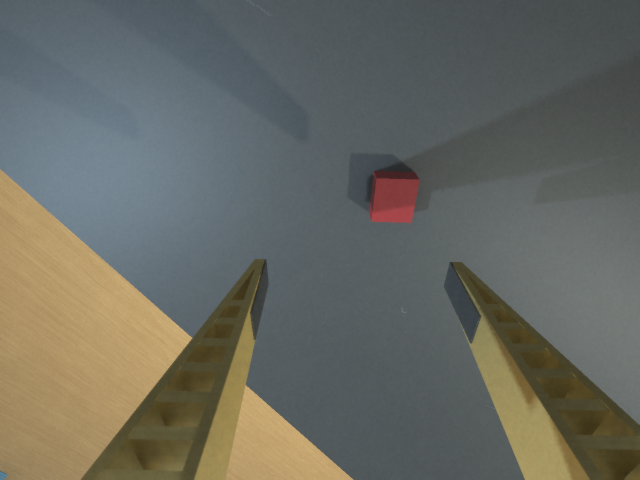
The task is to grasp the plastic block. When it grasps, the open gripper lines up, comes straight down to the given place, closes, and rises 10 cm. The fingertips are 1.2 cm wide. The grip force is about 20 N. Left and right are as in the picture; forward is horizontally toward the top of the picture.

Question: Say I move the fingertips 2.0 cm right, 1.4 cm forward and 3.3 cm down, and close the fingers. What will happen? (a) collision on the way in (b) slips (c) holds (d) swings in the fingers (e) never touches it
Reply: e

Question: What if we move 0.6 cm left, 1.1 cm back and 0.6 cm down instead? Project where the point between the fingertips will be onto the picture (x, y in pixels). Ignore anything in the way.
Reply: (340, 284)

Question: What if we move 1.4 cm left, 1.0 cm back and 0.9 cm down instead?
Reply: (323, 279)

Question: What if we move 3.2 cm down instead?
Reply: (351, 234)

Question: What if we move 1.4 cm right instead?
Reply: (390, 273)

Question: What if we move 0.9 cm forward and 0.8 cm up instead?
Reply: (359, 267)

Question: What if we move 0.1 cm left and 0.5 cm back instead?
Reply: (353, 282)

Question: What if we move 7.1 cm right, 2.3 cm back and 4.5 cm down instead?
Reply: (475, 258)

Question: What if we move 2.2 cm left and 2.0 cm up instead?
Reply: (299, 305)
